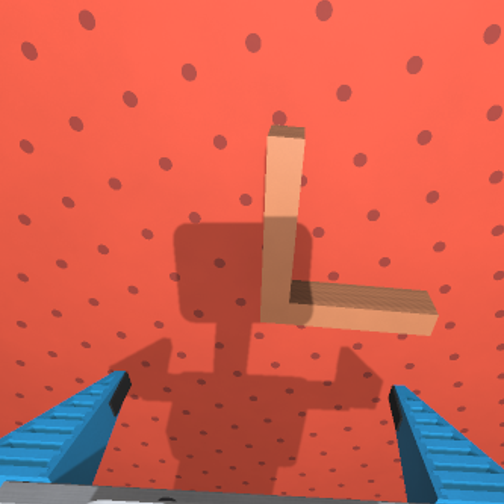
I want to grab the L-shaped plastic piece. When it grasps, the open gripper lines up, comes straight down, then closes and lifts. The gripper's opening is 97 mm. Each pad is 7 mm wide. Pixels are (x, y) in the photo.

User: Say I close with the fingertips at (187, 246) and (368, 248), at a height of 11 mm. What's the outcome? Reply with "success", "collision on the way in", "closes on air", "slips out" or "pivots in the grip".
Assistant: success
